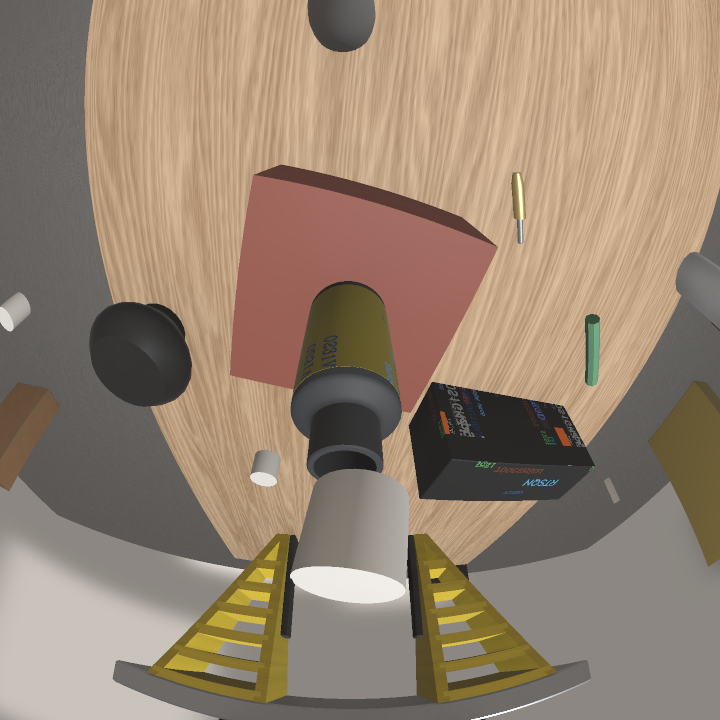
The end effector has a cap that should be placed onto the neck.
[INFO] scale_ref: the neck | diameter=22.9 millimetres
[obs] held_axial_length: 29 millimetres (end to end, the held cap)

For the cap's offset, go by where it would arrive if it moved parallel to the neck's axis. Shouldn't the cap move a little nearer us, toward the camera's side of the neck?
Yes
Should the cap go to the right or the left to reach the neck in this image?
The left
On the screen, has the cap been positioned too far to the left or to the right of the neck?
It has been positioned too far to the right.
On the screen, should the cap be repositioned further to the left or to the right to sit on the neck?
It should be repositioned further to the left.
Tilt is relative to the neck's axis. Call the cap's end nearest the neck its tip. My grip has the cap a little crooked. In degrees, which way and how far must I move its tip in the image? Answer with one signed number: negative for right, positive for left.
7.4°
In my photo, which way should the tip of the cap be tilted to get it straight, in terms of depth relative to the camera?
Toward the camera
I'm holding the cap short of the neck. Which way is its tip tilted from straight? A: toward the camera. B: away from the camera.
B
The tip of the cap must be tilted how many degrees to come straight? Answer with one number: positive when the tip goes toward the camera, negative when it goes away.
+5.9°
